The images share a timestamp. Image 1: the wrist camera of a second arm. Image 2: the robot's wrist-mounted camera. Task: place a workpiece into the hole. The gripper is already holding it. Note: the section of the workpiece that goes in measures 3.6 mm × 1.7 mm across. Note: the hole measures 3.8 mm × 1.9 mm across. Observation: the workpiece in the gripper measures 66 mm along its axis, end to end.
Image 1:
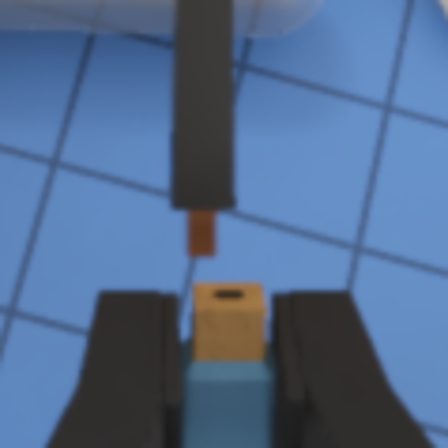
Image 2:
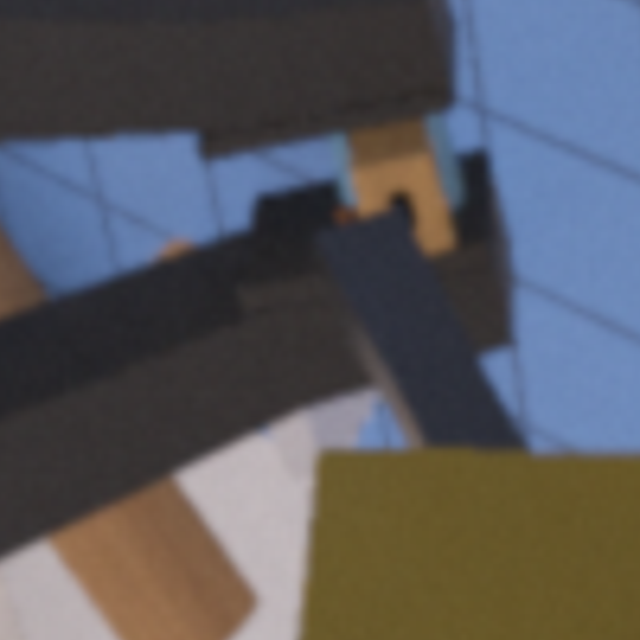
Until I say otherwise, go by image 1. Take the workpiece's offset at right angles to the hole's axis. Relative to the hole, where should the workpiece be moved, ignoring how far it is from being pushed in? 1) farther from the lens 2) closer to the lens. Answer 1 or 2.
1
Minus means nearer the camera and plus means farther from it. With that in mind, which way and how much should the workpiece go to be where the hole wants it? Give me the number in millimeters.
+4 mm
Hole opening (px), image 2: [403, 211]
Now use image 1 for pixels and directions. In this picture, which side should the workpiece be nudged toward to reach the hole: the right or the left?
It should be nudged toward the right.
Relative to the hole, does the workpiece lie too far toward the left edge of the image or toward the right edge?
It lies too far toward the left edge.
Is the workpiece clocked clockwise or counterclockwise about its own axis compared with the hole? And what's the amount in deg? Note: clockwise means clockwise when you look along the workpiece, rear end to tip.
Can't tell exactly from this view: somewhere between 20 degrees clockwise and 13 degrees counterclockwise. I'd look again from closer, or from another side.
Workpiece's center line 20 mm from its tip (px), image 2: [414, 346]
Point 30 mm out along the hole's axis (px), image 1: [237, 54]
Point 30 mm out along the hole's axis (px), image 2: [437, 415]
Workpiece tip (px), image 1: [201, 255]
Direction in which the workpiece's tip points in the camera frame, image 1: [0.01, 0.95, 0.30]
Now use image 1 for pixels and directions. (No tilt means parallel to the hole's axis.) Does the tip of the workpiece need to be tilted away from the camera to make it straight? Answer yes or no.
yes
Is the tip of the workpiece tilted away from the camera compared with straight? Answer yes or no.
no
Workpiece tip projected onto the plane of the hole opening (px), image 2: [346, 183]
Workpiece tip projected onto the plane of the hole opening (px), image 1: [199, 310]
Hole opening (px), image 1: [228, 294]
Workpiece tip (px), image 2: [351, 226]
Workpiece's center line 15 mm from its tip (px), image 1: [202, 126]
